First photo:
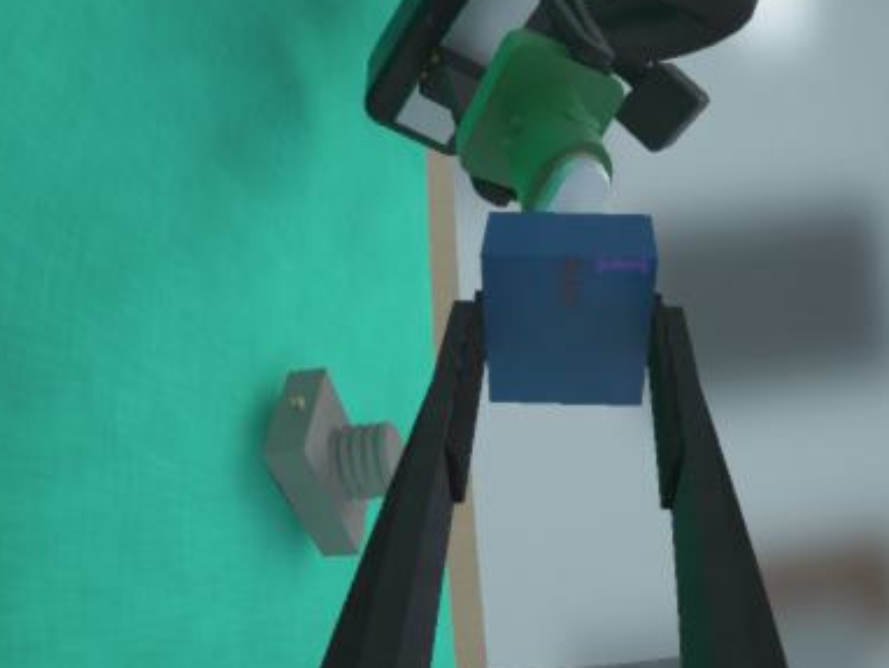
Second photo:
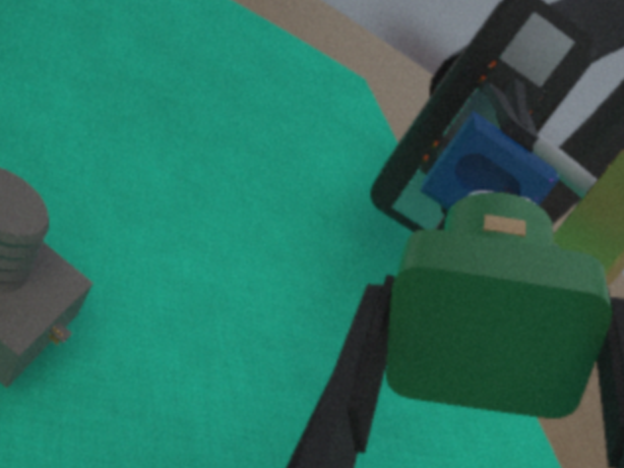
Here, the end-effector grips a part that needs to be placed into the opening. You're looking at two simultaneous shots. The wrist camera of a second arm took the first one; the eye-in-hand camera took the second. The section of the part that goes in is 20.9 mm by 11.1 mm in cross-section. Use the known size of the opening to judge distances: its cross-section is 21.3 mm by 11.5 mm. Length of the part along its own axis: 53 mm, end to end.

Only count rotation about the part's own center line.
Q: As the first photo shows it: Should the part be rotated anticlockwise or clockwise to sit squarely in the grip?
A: clockwise

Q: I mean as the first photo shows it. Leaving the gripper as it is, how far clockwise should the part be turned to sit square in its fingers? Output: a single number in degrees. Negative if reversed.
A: 7
